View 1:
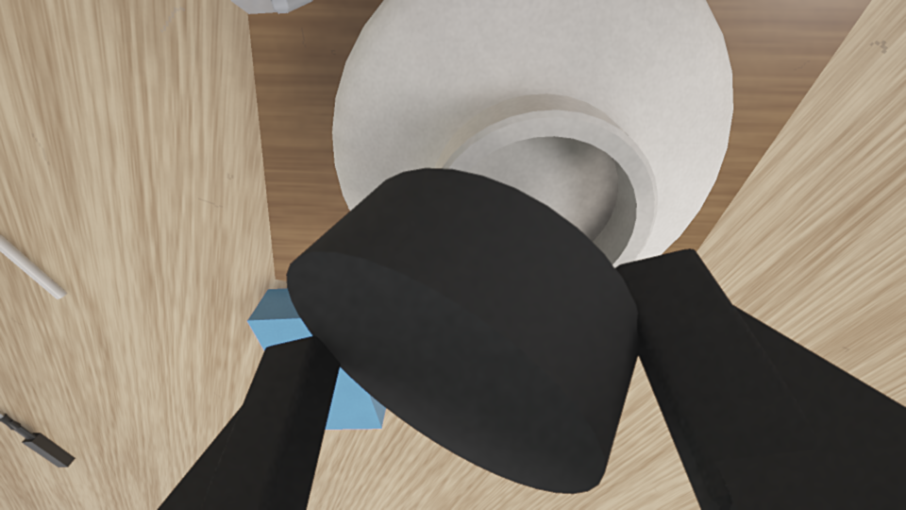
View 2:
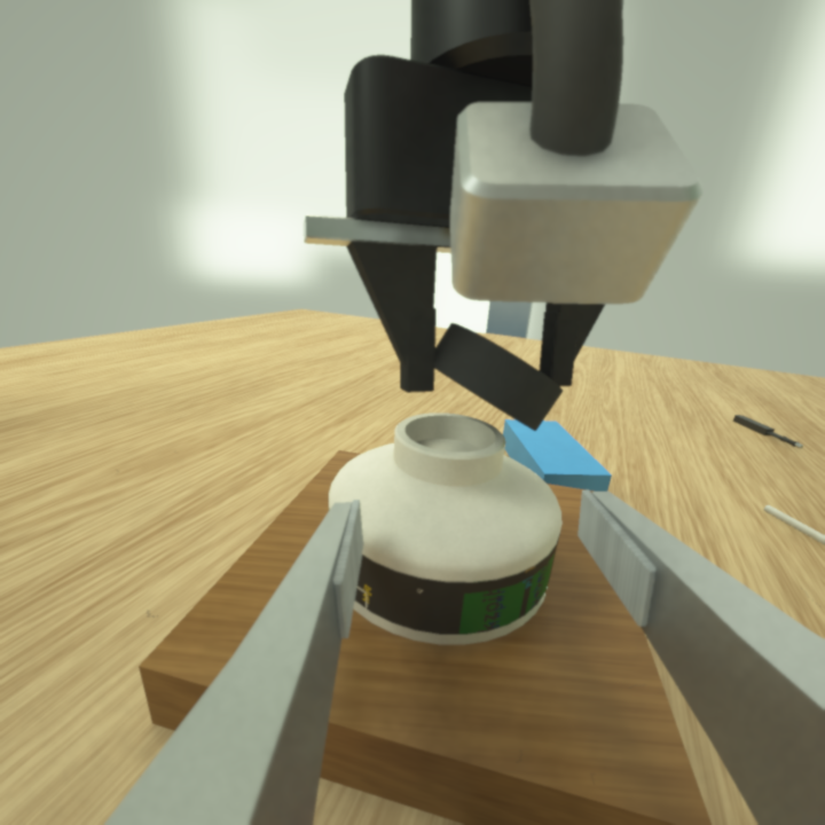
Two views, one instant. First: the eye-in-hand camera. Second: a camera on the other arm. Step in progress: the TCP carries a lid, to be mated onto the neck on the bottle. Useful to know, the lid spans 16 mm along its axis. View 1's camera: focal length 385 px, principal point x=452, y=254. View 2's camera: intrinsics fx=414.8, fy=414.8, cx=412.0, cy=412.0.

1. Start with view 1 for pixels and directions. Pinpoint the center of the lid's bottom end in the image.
x=481, y=297

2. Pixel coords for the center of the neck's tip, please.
x=538, y=229

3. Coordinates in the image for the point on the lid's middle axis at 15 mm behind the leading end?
x=427, y=379

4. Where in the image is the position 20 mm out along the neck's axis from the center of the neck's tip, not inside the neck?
x=560, y=312

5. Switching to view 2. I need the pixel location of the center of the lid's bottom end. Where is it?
x=480, y=396

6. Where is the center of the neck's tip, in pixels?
x=449, y=431

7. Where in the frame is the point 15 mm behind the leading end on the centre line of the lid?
x=503, y=359

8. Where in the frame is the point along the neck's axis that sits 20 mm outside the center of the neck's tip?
x=455, y=376

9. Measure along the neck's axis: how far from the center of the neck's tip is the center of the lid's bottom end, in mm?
12.2 mm

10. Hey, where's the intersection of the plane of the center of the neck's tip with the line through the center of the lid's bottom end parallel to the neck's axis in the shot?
x=475, y=428

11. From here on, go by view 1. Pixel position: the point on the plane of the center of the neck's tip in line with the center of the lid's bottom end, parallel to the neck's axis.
x=480, y=250

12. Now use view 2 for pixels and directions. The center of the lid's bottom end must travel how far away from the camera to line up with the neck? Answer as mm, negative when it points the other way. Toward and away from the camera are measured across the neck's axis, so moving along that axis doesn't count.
-5.9

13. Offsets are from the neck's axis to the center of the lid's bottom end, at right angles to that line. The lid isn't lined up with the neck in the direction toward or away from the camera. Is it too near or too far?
Too far

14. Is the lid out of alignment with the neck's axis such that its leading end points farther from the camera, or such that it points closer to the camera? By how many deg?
closer, 16°

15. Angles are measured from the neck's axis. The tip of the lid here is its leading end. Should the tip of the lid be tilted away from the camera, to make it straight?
Yes

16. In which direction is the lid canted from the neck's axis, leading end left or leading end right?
left

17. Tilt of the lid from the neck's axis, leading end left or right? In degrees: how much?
left, 26°

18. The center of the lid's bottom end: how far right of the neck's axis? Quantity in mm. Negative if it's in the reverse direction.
9.0
